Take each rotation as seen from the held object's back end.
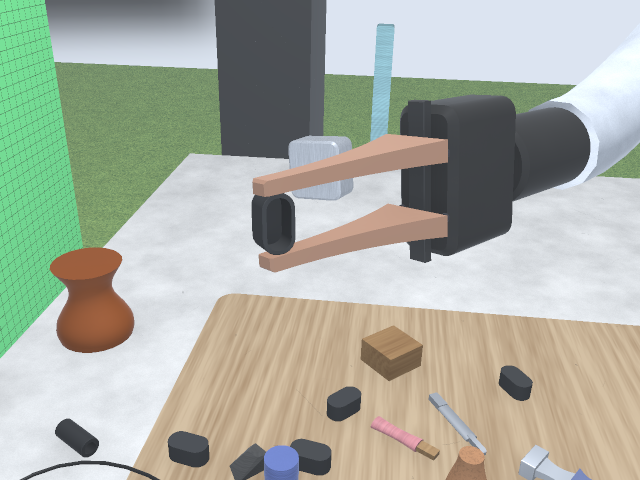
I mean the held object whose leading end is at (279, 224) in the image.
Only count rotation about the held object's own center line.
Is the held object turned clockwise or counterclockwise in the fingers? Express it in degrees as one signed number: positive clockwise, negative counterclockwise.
-3
